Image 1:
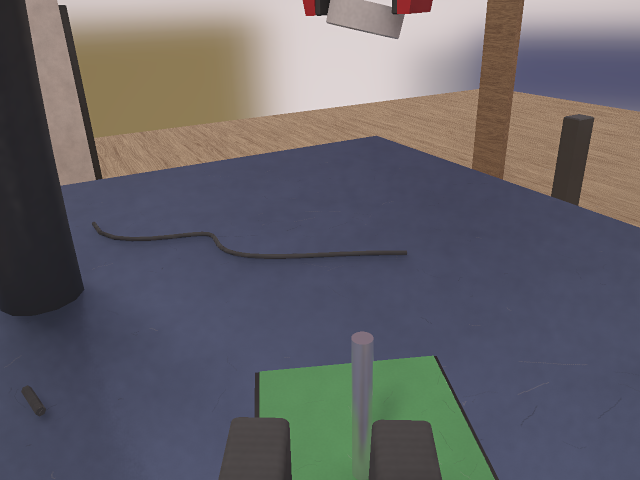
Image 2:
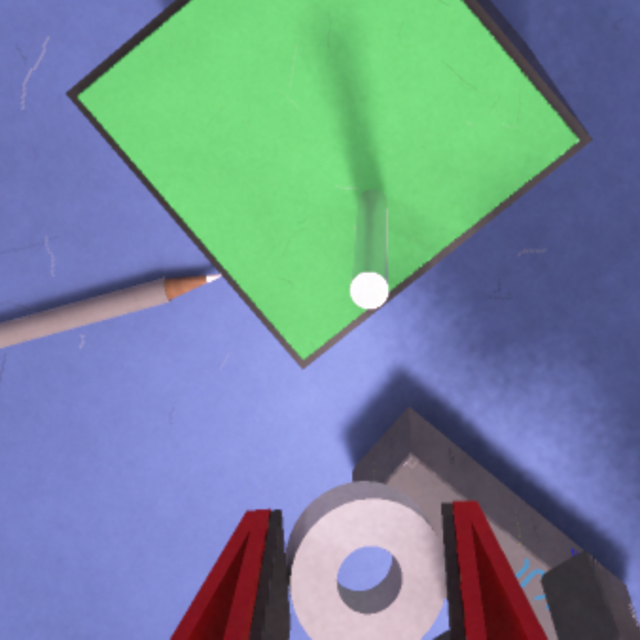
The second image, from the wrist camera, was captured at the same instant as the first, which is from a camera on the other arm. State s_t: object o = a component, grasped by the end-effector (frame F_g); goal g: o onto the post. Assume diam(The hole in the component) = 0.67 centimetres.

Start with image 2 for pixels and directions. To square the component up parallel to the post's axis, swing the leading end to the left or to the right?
right
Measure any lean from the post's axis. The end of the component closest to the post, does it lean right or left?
It leans left.
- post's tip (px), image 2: (369, 290)
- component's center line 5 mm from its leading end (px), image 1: (367, 6)
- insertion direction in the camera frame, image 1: [0.03, 0.91, 0.41]
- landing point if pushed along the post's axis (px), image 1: (361, 339)
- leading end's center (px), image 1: (362, 31)
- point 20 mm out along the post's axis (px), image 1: (362, 274)
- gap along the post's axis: 79.6 mm
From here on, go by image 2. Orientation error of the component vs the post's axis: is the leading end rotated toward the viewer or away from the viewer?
away
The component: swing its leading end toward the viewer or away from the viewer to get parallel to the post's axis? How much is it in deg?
toward, 9°
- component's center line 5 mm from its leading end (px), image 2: (368, 577)
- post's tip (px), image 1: (362, 337)
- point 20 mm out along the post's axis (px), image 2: (367, 336)
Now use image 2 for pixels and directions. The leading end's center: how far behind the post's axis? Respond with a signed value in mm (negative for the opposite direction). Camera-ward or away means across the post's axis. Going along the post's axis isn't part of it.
0.8
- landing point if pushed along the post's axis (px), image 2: (369, 295)
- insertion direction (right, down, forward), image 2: [0.05, -0.10, 0.99]
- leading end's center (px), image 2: (360, 557)
